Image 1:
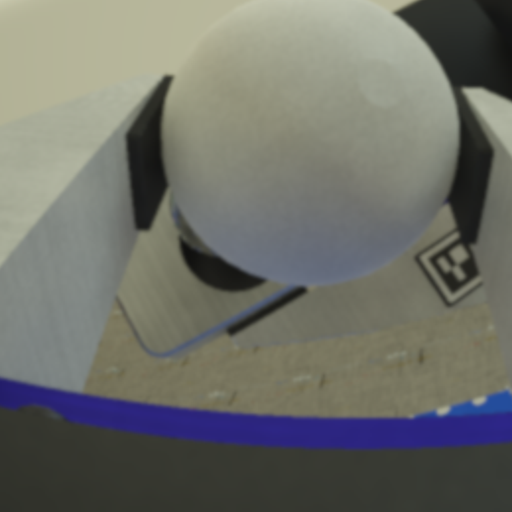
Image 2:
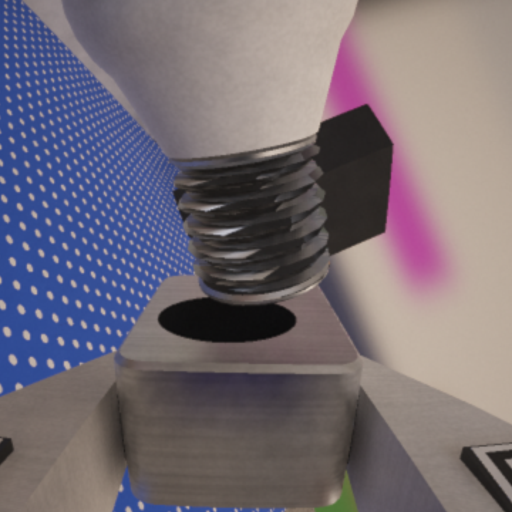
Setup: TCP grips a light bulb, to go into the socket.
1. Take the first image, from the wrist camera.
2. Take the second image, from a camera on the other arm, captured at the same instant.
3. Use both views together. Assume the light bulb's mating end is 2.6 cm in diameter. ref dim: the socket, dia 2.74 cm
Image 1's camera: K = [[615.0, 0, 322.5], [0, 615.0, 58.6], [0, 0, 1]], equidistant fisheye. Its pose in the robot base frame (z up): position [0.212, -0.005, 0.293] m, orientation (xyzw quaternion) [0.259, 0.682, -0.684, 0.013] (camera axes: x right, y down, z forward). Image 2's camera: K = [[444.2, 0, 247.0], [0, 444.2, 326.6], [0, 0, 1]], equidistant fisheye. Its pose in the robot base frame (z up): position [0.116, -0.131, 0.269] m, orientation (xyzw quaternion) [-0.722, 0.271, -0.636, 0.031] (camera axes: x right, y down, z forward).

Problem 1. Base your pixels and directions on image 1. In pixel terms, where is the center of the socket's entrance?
(233, 238)
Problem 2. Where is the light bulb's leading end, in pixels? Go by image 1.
(219, 205)
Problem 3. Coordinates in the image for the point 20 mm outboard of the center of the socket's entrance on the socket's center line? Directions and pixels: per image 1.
(232, 219)
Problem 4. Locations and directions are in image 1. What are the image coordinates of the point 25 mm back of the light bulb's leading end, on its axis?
(251, 181)
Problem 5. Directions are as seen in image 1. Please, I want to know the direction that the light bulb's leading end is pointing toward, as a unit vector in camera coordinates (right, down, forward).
[-0.41, 0.41, 0.82]
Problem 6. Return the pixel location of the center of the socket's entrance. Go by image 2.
(227, 316)
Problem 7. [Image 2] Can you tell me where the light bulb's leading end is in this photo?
(264, 273)
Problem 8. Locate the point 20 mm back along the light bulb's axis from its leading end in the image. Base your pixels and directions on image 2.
(246, 171)
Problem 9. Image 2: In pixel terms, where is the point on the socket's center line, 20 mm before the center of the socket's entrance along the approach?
(228, 214)
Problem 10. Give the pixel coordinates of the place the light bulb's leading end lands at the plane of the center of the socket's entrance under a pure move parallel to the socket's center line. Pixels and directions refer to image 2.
(262, 317)
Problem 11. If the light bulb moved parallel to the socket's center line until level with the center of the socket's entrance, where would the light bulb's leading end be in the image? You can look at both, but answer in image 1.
(220, 214)
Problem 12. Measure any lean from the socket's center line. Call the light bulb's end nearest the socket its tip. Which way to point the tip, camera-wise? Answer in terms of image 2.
Toward the camera.
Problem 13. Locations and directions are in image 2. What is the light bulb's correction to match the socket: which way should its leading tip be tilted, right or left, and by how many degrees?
Left, 11 degrees
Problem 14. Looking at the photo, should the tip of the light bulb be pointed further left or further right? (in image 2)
It should be pointed further left.
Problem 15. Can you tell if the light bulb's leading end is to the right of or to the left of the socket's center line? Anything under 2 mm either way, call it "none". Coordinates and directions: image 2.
right
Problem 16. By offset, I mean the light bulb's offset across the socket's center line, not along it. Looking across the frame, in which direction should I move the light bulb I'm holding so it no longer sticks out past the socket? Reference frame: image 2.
To the left.
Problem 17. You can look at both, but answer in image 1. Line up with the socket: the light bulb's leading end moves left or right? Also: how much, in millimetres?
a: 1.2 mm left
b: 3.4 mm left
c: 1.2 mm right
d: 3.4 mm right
d
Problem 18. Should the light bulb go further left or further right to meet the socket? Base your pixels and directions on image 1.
right
